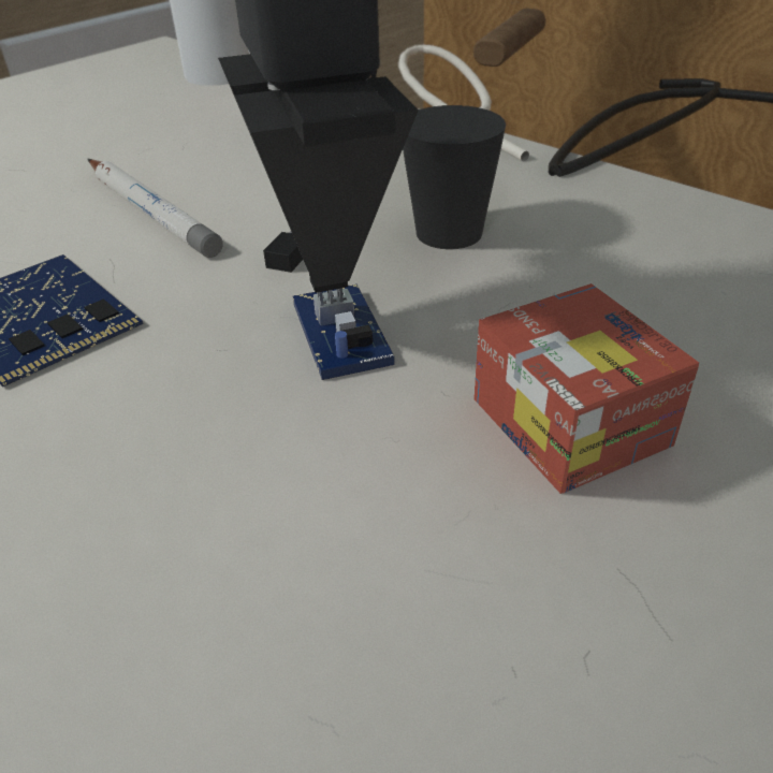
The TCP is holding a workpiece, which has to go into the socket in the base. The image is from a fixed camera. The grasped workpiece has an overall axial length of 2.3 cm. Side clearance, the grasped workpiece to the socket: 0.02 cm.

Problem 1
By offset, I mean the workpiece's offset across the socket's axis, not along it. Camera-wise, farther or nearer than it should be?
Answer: Nearer
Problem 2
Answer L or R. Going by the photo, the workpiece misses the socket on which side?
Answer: L
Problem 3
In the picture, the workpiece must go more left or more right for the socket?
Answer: More right
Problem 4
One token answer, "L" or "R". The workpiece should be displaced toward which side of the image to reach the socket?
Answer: R
